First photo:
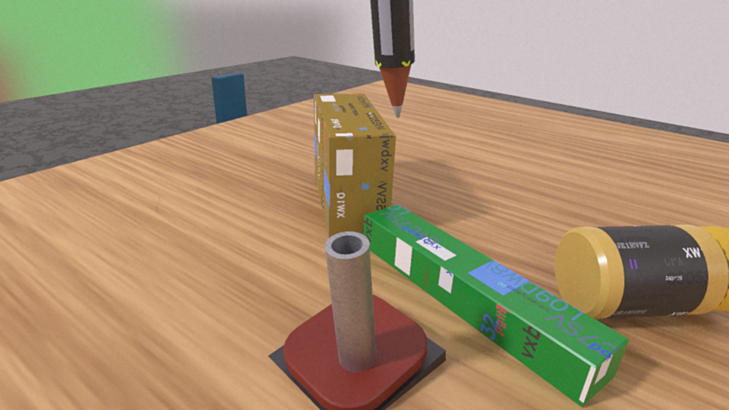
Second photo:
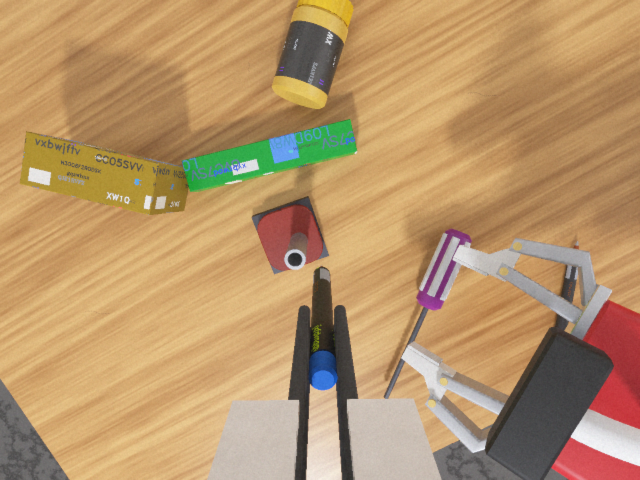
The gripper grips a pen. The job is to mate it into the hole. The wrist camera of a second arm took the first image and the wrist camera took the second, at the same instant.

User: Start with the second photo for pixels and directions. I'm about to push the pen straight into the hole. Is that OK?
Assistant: No. Tilt the pen's tail end 2° towards the camera, pivoting on its leading end. Move the pen 15.2 mm left and 10.7 mm away from the camera. Then push it straight in.
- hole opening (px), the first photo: (346, 244)
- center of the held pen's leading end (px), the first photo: (397, 117)
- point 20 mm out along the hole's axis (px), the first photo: (341, 184)
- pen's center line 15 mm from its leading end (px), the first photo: (394, 47)
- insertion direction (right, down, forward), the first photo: [0.06, 0.85, 0.53]
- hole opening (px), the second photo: (295, 259)
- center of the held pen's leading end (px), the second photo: (321, 266)
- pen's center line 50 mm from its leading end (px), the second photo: (322, 309)
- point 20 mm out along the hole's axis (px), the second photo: (292, 269)
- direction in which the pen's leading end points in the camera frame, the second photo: [-0.01, -0.29, 0.96]
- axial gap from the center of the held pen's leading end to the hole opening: 42.5 mm
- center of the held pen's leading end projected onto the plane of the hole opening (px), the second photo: (321, 245)
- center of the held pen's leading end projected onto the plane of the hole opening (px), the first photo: (400, 267)
